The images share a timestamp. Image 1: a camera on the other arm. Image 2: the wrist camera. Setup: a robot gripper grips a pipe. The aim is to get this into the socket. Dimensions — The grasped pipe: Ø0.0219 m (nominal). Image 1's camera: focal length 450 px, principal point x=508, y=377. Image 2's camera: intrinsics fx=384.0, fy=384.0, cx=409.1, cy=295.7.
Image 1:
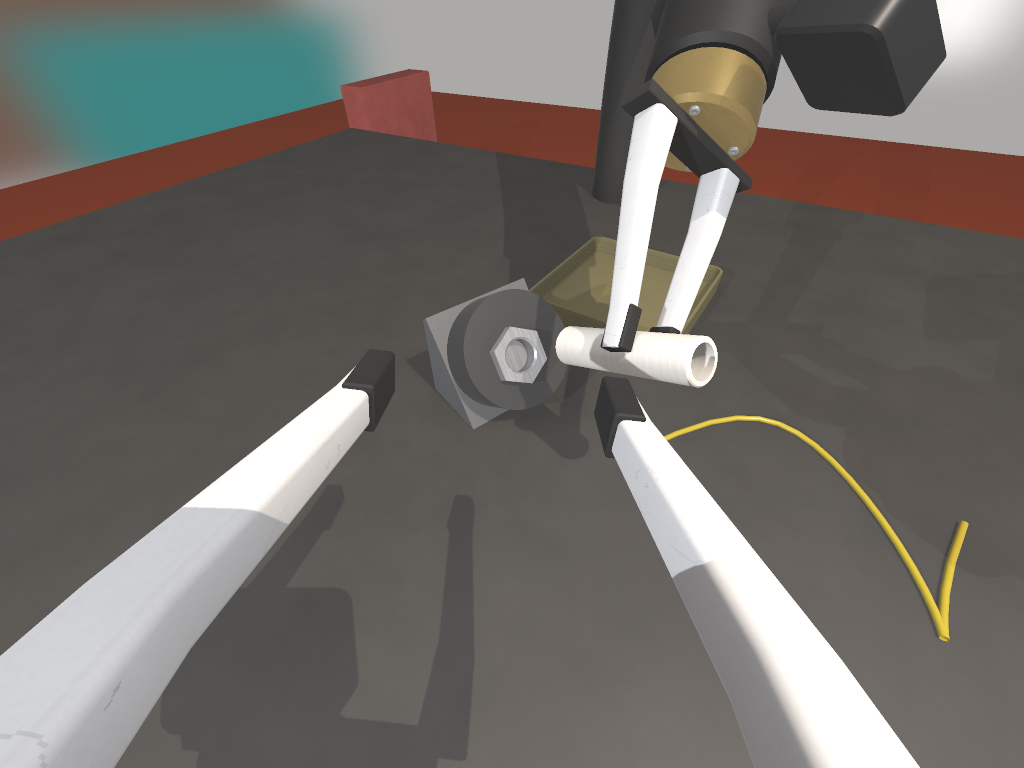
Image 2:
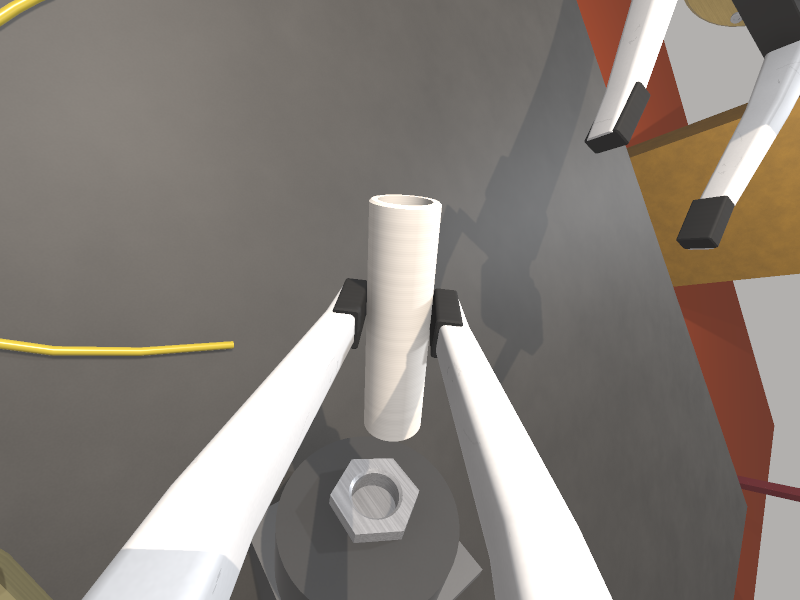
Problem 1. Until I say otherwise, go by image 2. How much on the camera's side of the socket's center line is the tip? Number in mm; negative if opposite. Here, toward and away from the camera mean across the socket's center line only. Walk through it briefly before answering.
Image 2: tip at x=392, y=420, socket at x=376, y=492
Image 1: tip at x=570, y=345, socket at x=521, y=355
Let g be the gap along the axis, d the offset away from image 2's camera, and s the offset to the right in image 2
s ≈ -0.2 mm
In image 2 it looks 25.3 mm out along the axis: 0.56 g + 0.83 d = 25.3
In image 1 it looks 28.3 mm out along the axis: 0.51 g - 0.4 d - 0.76 s = 28.3
Solving: g = 51.7 mm, d = -4.4 mm
=> 4.4
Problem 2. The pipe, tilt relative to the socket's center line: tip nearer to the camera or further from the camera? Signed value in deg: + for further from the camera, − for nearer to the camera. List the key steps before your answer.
If it were straight, the pipe would be seen about 43° from end-on
It's seen about 49° from end-on
Its back end leans 49 - 43 = 6° further from the camera, so its tip points nearer to the camera
=> -6
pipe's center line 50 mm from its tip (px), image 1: x=639, y=354
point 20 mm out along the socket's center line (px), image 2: x=382, y=464
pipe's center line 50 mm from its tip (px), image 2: x=399, y=302
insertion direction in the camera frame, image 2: [-0.19, 0.86, 0.48]
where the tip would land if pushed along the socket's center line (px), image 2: x=373, y=501
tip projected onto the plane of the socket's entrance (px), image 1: x=523, y=349
